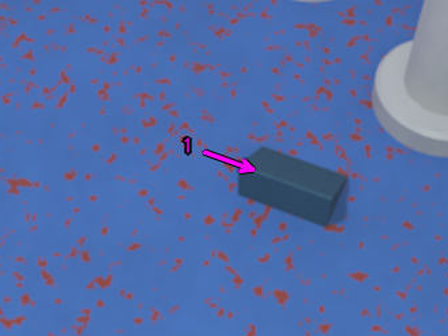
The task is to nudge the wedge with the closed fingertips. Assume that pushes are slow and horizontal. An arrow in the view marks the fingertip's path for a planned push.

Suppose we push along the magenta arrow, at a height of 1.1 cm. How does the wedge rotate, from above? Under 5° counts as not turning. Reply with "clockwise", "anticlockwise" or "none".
none
